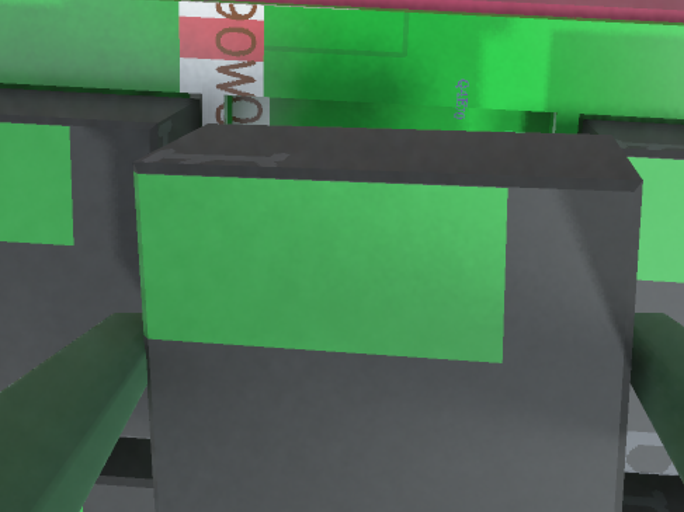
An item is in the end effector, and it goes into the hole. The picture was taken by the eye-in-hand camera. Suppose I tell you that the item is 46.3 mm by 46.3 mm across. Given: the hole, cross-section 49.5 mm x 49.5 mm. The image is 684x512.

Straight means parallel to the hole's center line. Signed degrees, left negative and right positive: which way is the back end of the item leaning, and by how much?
-5°
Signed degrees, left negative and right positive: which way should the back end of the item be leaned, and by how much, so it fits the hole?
+5°
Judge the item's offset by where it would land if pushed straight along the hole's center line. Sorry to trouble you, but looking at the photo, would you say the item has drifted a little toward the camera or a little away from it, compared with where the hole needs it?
toward
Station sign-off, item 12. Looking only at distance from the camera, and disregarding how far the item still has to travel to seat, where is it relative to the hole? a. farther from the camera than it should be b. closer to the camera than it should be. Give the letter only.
b
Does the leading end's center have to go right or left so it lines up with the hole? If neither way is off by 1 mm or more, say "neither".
Left
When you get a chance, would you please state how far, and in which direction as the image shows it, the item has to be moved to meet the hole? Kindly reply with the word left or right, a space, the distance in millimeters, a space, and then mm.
left 4 mm
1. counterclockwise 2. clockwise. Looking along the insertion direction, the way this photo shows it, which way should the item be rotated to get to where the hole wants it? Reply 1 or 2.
2
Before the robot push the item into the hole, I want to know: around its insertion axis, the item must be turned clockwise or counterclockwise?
Clockwise
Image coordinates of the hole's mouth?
(381, 260)
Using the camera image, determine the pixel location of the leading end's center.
(402, 315)
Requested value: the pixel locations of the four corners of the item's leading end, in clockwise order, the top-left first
(217, 129), (602, 140), (583, 497), (231, 465)
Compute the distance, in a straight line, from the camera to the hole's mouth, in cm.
12.2 cm
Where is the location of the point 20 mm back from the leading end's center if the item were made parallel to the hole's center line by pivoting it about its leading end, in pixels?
(396, 407)
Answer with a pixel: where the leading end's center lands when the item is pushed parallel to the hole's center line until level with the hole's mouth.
(407, 241)
